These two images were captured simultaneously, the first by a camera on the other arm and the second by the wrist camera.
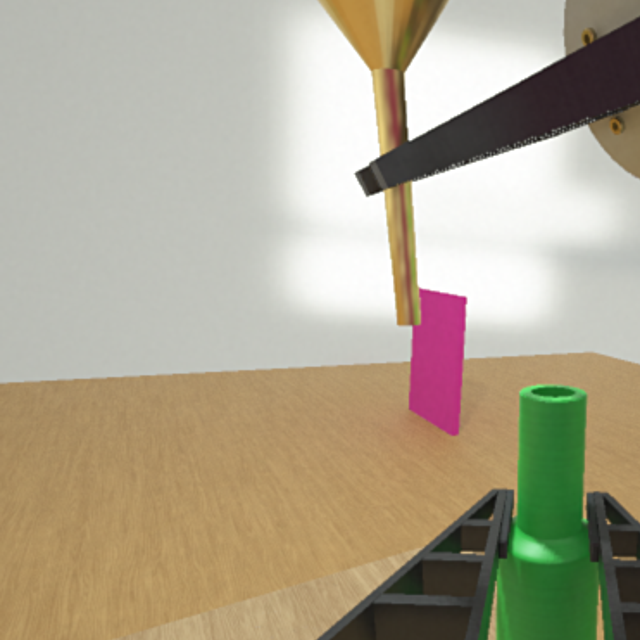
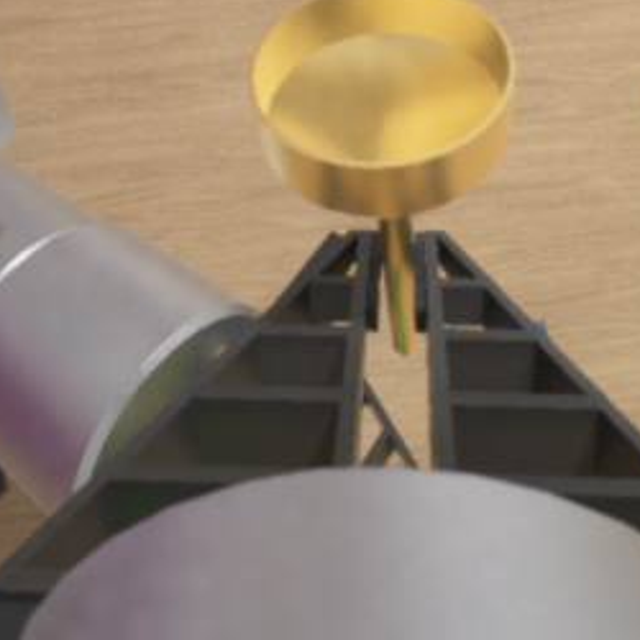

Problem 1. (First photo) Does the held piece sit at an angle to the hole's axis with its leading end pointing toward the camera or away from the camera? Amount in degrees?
5° away
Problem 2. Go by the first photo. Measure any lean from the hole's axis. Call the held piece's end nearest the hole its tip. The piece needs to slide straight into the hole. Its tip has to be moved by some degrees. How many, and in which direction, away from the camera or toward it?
5 degrees, toward the camera.
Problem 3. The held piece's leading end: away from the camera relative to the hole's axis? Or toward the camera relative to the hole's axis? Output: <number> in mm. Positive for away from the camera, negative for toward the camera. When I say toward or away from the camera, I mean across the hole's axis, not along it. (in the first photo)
-14.8
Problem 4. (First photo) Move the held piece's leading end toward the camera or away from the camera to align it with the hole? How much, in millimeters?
14.8 mm away
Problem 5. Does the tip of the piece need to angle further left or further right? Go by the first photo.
Further left
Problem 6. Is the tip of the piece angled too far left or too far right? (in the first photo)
Too far right
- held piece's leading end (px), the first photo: (409, 323)
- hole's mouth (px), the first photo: (553, 391)
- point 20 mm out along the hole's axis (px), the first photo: (555, 310)
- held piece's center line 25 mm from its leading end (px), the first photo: (398, 197)
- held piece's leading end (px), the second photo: (404, 343)
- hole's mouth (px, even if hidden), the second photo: (400, 573)
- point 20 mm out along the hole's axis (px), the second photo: (402, 551)
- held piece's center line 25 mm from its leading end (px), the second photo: (398, 276)
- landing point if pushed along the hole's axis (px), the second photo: (403, 375)
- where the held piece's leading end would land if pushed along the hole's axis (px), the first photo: (410, 408)
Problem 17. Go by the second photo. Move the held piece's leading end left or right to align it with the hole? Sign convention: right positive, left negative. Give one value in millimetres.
-1.4
